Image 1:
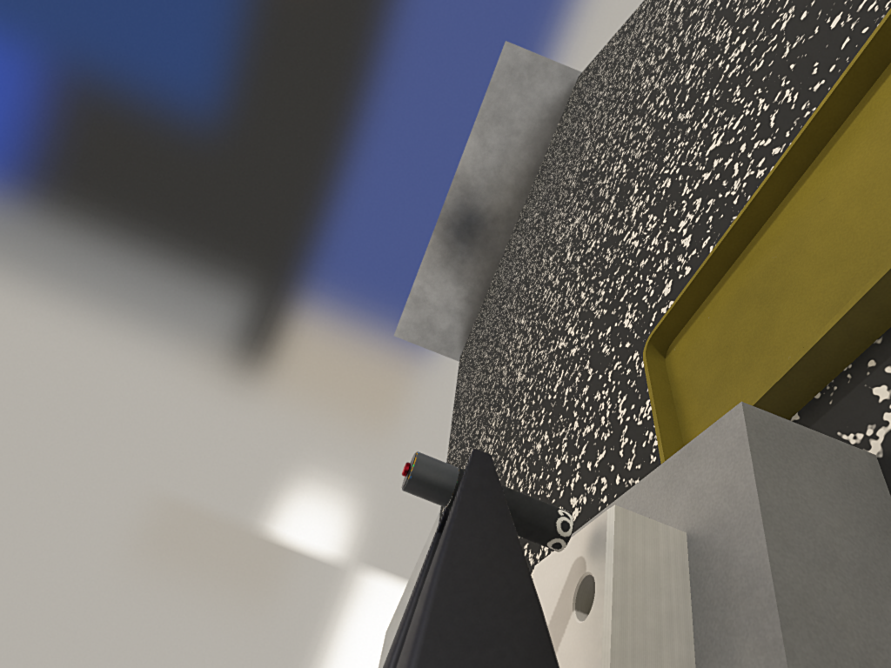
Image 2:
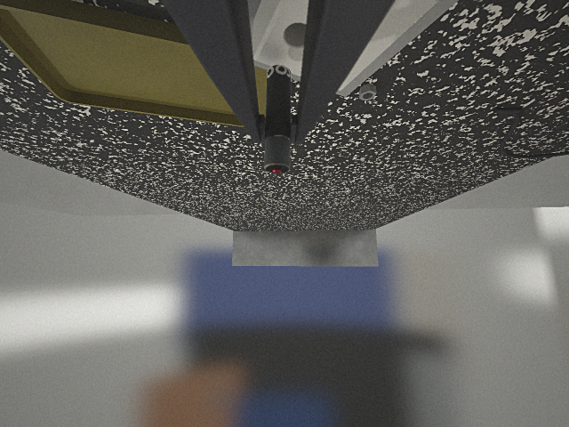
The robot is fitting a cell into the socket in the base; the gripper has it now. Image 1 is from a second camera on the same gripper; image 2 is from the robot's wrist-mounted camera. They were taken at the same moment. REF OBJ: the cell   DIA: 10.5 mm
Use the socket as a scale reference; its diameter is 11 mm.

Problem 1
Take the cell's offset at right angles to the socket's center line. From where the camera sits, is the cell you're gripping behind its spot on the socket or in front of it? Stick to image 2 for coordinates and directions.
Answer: Behind
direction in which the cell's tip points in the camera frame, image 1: [0.92, 0.38, 0.04]
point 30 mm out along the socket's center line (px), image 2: (298, 105)
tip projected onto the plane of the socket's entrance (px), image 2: (279, 58)
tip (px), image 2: (279, 73)
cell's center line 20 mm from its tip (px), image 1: (494, 504)
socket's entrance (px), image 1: (583, 596)
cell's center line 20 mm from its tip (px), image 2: (278, 115)
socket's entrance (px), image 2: (297, 36)
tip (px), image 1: (564, 532)
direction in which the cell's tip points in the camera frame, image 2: [0.01, -0.98, 0.18]
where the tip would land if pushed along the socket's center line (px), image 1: (590, 542)
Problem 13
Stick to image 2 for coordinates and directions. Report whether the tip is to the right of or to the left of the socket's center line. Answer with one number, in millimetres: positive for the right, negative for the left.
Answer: -7.8
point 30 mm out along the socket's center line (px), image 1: (470, 553)
